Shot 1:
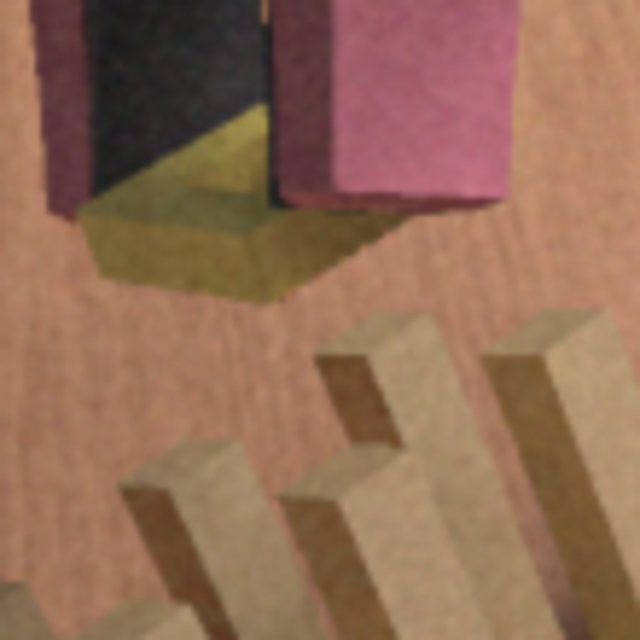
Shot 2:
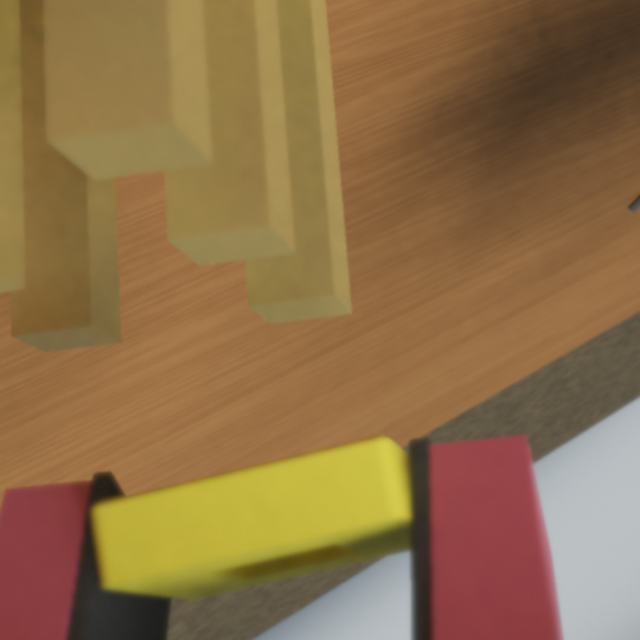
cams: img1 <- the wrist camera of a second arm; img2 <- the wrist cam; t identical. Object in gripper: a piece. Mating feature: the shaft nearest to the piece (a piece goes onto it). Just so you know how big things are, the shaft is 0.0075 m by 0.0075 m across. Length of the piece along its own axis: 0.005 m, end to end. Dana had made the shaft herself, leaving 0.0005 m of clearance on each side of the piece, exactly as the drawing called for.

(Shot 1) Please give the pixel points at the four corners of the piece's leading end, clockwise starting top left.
(95, 280), (297, 161), (478, 180), (270, 309)
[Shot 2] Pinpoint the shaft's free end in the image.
(233, 246)
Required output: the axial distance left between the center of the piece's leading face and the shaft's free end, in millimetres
17.9
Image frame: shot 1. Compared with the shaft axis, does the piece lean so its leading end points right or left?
left
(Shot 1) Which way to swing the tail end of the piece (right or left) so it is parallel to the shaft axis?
left
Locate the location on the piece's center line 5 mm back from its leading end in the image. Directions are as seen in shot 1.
(262, 163)
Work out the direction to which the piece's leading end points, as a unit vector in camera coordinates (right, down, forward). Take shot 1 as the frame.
[0.26, 0.82, 0.51]
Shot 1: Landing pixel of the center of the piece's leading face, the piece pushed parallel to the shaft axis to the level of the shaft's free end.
(382, 458)
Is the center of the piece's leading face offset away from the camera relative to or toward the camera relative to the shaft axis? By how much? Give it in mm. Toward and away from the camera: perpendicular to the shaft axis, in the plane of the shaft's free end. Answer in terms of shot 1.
0.8 mm toward
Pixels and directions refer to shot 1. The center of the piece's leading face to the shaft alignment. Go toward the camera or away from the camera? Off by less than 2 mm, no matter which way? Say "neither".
neither
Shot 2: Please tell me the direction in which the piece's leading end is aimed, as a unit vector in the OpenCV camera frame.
[-0.19, -0.93, 0.31]
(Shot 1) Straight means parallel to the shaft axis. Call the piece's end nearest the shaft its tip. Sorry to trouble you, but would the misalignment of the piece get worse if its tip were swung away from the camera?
Yes
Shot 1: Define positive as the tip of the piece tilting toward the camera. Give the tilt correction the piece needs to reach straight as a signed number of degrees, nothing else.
6
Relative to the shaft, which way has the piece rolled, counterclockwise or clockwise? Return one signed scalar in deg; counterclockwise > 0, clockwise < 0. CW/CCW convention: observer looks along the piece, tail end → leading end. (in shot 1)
0
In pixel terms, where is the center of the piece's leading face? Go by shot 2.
(272, 487)
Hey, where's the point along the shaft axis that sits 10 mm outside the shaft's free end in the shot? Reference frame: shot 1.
(289, 347)
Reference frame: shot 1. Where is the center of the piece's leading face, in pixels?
(284, 230)
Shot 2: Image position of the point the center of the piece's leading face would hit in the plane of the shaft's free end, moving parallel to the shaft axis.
(255, 235)
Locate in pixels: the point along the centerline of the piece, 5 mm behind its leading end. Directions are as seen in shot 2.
(286, 560)
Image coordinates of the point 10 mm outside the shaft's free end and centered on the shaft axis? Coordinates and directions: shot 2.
(241, 381)
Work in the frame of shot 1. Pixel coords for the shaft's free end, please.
(343, 471)
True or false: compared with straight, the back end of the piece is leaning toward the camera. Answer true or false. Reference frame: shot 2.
true
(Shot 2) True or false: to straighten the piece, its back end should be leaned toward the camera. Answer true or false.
false
